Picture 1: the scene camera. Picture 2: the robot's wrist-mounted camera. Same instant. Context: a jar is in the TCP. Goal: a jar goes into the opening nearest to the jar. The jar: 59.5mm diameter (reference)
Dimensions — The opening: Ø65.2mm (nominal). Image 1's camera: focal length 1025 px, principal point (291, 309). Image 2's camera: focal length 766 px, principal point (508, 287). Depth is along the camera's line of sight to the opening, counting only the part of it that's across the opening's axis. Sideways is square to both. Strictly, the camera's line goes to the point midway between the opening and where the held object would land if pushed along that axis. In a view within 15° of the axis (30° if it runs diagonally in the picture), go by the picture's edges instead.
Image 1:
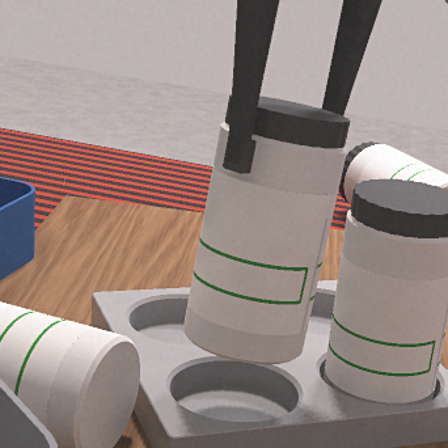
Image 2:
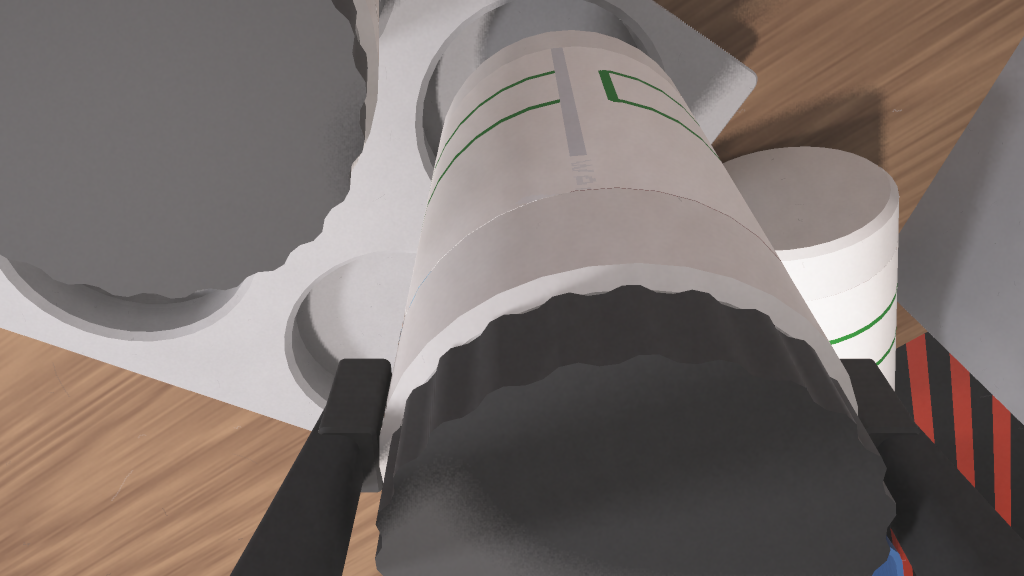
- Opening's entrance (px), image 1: (234, 386)
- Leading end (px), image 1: (242, 342)
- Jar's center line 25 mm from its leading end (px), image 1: (252, 294)
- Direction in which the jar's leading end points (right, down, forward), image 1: [-0.20, 0.93, 0.29]
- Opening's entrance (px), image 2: (544, 124)
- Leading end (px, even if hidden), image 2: (564, 155)
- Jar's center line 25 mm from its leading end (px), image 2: (572, 201)
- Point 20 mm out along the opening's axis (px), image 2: (559, 153)
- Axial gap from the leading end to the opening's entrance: 25.8 mm
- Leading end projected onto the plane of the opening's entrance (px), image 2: (545, 117)
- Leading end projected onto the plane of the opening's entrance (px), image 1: (237, 388)

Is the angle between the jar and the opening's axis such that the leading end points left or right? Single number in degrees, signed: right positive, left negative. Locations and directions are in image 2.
7

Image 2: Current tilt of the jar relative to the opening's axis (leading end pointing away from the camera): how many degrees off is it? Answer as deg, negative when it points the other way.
4

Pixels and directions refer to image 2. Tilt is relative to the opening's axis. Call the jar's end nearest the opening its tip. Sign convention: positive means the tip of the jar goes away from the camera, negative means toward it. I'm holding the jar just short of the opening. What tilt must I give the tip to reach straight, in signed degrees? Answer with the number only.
-4

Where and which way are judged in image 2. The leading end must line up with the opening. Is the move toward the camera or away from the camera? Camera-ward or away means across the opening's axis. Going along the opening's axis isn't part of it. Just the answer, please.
Away
